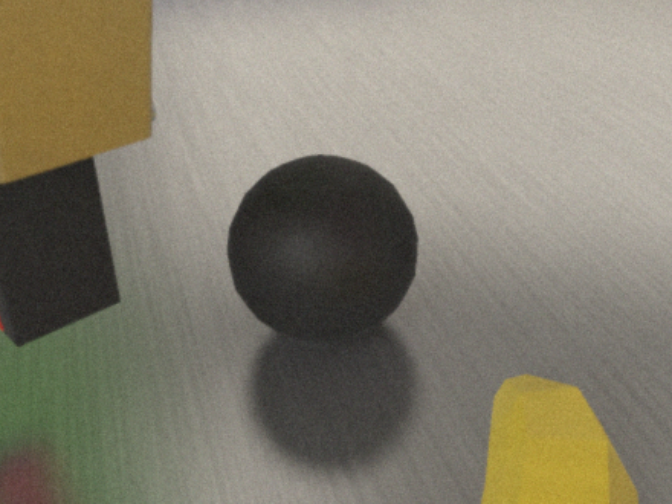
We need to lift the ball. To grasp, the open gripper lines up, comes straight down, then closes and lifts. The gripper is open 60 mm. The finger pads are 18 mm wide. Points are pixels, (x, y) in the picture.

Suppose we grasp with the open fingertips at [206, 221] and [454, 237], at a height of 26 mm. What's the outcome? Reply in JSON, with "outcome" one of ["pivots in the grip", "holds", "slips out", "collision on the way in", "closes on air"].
{"outcome": "holds"}
